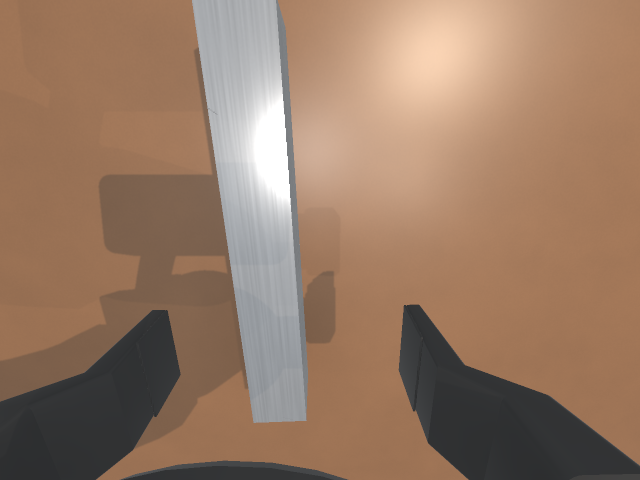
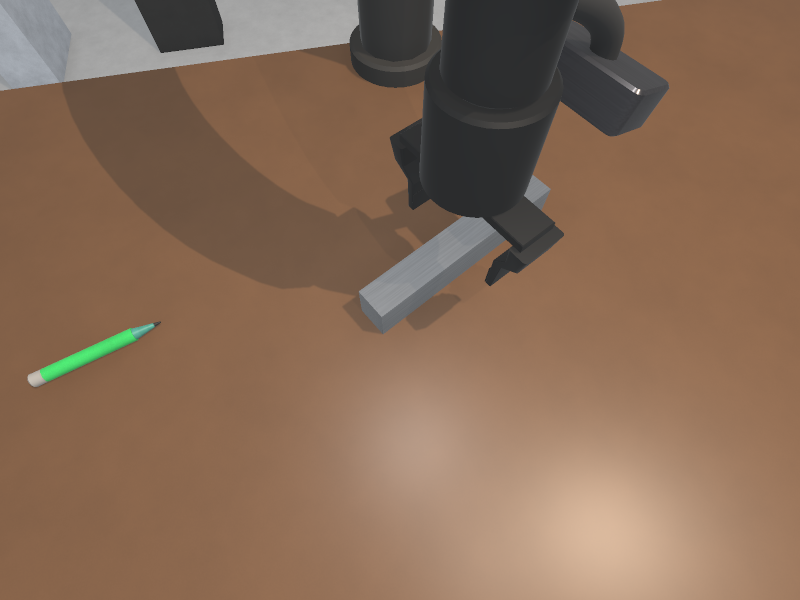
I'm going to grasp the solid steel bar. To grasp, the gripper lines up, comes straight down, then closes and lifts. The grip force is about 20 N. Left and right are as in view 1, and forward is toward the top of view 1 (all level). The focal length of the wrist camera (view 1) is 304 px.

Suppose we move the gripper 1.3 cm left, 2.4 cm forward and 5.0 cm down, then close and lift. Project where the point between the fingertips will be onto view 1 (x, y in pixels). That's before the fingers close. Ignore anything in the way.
(266, 221)

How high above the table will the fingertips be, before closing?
1.1 cm

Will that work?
Yes.
